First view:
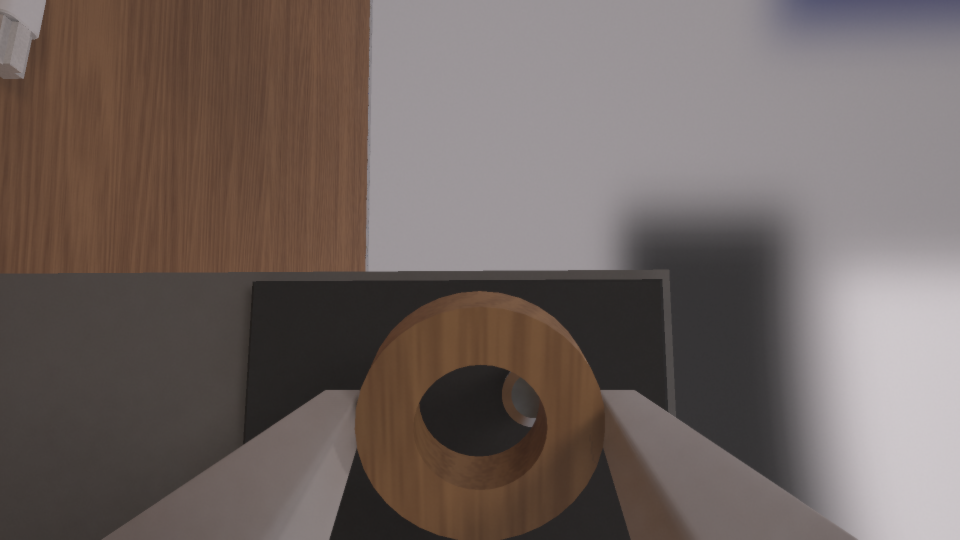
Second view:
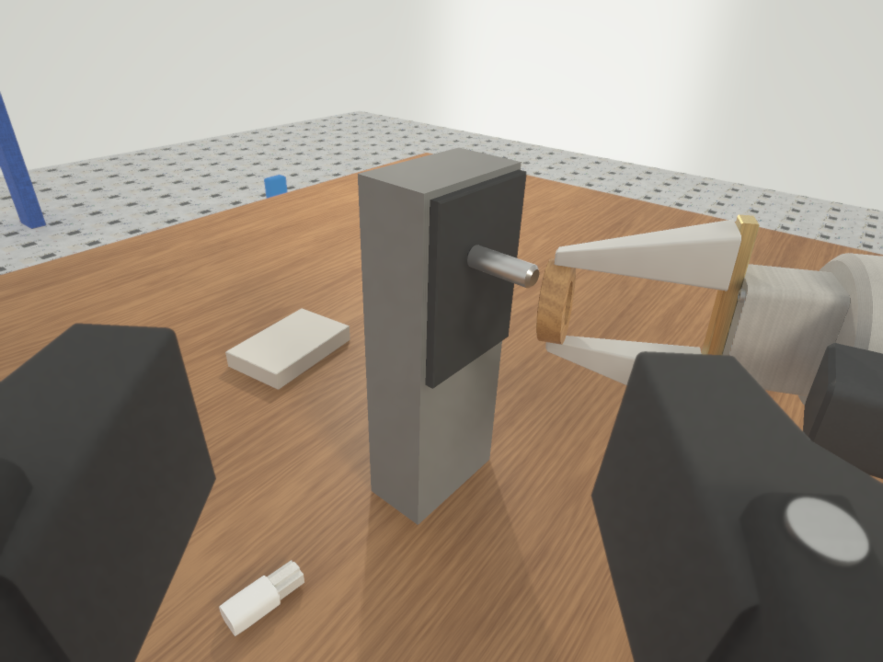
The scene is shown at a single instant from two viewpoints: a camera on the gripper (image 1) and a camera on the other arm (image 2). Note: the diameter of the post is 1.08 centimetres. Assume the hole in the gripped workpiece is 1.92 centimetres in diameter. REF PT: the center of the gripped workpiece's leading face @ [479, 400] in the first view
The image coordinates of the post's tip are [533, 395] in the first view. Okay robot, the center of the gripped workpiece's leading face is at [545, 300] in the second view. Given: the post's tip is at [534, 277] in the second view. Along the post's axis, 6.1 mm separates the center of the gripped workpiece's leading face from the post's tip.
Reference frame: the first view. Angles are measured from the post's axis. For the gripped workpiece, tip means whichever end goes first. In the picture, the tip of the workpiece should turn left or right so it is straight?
right

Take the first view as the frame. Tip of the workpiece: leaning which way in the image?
Left

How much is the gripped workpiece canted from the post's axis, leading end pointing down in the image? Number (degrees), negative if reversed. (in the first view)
-20

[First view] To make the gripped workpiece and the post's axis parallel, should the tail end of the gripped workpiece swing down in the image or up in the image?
Up

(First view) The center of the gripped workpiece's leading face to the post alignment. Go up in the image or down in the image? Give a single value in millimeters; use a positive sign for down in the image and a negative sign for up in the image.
-0.6

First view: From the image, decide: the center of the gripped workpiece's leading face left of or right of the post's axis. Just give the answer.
Left

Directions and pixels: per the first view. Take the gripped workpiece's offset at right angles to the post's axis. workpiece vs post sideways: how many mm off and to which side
8.9 mm, left
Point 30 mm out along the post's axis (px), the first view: [543, 406]
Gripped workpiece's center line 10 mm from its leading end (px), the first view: [480, 428]
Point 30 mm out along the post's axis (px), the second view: [598, 300]
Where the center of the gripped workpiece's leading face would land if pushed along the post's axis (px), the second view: [532, 295]
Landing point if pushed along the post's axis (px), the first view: [481, 398]

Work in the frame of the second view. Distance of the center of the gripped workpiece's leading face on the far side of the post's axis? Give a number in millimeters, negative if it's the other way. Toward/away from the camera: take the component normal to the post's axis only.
+4.9

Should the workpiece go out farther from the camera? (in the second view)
No
